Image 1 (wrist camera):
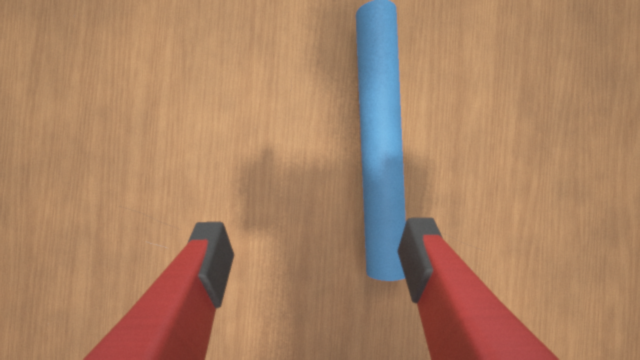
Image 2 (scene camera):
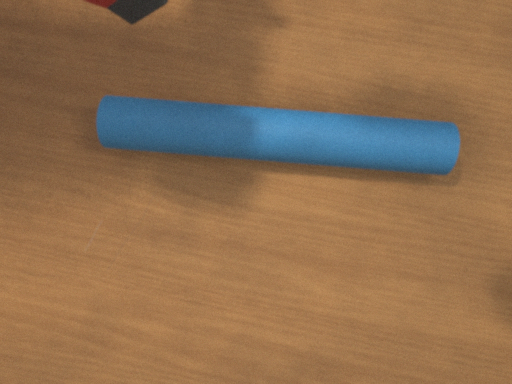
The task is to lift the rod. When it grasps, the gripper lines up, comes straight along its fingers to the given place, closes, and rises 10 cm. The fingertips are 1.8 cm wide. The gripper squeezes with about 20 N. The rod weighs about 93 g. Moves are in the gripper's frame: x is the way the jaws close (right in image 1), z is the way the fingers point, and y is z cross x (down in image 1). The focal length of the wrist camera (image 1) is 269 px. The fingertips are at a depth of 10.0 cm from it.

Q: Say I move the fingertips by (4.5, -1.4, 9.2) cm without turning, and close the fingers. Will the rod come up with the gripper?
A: No.

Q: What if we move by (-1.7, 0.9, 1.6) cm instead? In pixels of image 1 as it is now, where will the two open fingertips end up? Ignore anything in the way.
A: (204, 224) and (350, 221)

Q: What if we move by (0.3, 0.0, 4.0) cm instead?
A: (254, 173) and (385, 171)

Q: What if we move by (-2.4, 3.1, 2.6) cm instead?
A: (208, 236) and (332, 234)

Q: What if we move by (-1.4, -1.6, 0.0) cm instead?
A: (177, 208) and (369, 205)

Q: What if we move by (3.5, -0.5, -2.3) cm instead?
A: (326, 287) and (538, 282)

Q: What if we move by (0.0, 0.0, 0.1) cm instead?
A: (230, 236) and (400, 233)

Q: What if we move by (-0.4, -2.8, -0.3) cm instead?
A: (193, 188) and (406, 184)
